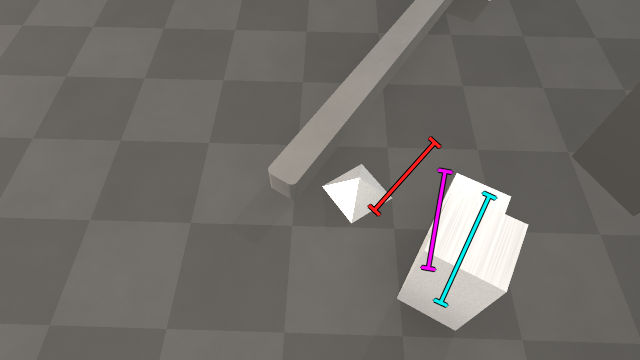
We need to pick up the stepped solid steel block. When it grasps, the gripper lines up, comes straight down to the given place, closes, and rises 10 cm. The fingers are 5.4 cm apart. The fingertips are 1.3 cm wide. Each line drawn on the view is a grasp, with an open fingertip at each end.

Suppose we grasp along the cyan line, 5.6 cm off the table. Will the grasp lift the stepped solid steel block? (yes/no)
yes

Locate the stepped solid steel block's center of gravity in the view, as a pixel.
(457, 253)
